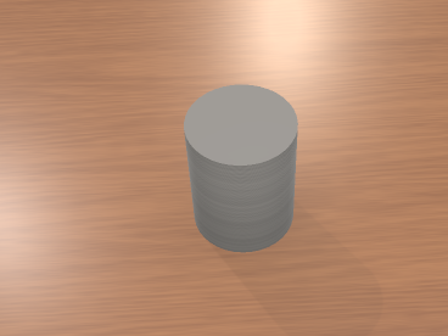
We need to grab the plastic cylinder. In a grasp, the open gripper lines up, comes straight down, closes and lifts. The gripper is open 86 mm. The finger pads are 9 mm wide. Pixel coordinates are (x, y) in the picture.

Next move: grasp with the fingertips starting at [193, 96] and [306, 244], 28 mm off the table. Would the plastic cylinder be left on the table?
No.
